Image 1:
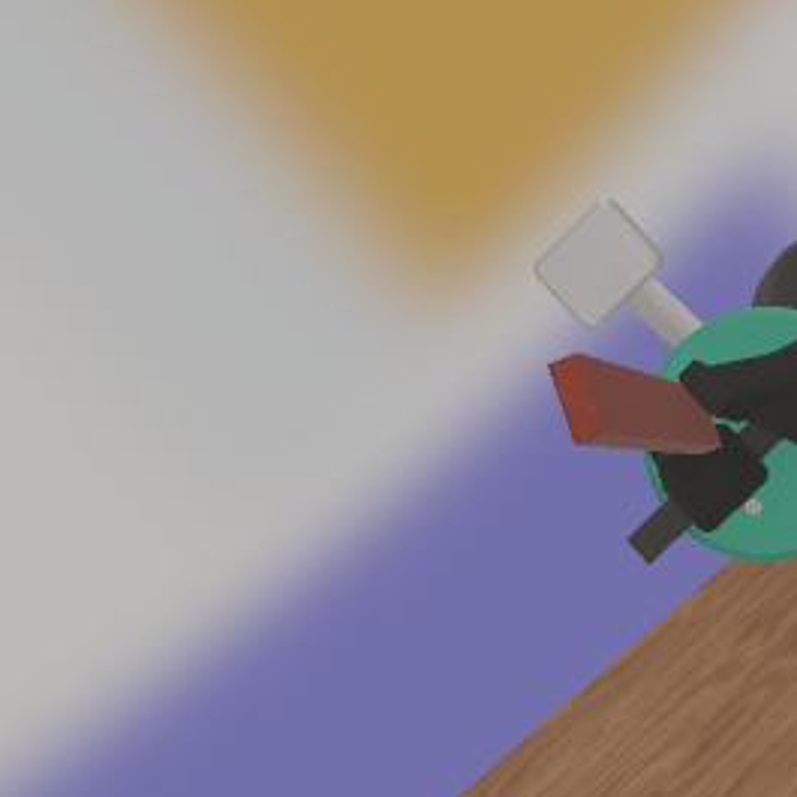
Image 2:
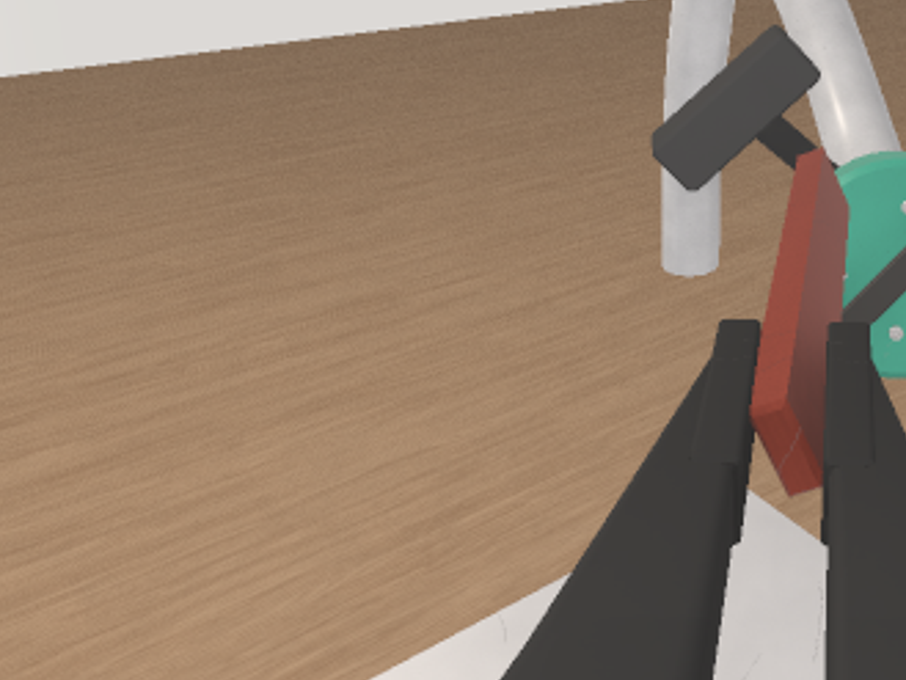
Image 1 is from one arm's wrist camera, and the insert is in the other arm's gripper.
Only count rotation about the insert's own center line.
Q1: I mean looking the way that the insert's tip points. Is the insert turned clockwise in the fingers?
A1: no

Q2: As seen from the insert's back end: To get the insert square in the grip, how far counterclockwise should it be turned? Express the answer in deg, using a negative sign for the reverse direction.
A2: -23

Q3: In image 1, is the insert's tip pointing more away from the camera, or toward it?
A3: toward
